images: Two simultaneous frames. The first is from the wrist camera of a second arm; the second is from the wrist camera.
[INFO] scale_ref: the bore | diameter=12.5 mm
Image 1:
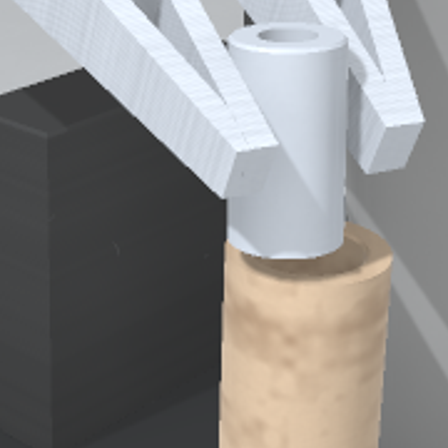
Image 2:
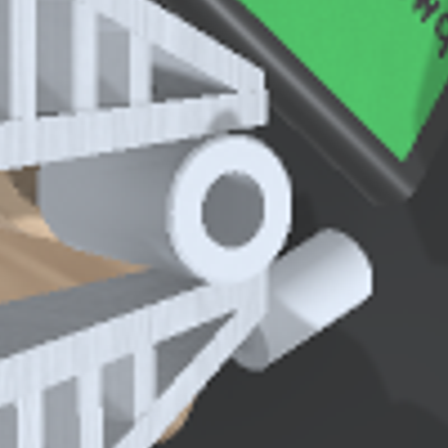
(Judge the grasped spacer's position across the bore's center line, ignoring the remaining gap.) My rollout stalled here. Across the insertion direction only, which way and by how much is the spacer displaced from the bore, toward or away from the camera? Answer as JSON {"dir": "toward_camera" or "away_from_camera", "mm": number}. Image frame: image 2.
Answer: {"dir": "away_from_camera", "mm": 2.4}
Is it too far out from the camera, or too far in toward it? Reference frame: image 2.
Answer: Too far out from the camera, 2.4 mm.
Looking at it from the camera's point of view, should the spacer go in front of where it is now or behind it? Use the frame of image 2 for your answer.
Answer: front
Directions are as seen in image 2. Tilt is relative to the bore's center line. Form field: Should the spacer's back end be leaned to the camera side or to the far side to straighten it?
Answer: The back end should be leaned 4° to the far side.
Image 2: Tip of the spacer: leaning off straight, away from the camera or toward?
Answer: Away
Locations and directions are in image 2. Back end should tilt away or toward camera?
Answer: away
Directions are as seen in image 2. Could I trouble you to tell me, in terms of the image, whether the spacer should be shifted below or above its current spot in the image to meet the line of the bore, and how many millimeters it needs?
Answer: Above, 3.6 mm
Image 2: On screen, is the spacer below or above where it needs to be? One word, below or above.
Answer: below
